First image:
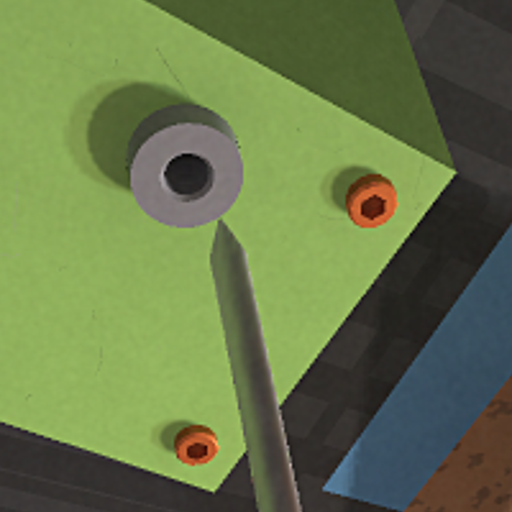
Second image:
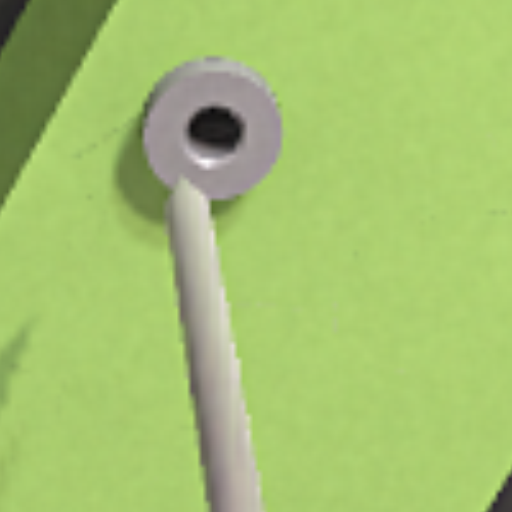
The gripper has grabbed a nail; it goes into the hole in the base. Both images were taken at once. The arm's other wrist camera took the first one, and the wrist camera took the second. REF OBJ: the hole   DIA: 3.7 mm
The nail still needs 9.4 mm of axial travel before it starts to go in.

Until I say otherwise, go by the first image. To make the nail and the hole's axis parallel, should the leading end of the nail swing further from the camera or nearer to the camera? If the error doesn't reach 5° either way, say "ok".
ok

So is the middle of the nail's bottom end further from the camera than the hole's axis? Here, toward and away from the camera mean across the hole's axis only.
no

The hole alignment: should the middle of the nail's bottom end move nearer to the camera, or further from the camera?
further

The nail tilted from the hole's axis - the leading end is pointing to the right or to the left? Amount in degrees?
1° right

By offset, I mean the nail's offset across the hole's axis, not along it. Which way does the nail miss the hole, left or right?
right

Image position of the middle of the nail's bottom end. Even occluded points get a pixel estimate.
[220, 221]

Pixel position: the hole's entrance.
[187, 177]

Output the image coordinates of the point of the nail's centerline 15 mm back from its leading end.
[248, 356]

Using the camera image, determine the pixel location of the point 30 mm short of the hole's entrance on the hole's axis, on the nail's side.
[246, 444]

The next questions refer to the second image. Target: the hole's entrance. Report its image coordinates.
[213, 136]

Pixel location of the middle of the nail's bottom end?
[181, 179]

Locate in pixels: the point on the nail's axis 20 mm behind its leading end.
[206, 332]

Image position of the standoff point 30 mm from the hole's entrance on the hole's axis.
[261, 346]

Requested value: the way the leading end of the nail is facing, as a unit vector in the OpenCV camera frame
[-0.11, -0.32, 0.94]

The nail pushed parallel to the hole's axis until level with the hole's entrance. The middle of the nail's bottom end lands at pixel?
[170, 121]

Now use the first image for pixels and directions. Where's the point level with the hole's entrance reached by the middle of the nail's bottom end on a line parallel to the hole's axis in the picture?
[202, 144]

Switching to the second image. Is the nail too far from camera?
No
